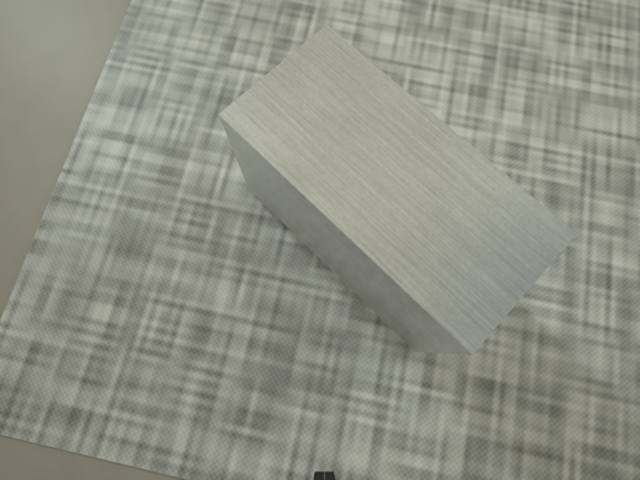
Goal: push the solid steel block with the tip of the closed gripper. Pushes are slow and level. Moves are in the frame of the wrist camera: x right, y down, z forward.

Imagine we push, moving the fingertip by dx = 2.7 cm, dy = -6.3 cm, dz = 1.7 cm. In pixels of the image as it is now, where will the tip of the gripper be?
(409, 249)

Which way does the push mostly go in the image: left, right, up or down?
up

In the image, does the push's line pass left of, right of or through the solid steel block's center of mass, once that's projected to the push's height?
Right of it

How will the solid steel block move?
It slides, and turns counterclockwise by about 25° (seen from above).

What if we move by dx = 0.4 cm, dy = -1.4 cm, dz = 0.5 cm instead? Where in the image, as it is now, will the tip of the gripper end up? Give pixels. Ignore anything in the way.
(338, 418)

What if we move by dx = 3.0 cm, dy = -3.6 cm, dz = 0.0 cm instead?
(433, 347)

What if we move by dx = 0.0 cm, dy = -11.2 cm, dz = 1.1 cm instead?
(323, 86)

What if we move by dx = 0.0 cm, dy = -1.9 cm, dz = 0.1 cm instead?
(325, 406)
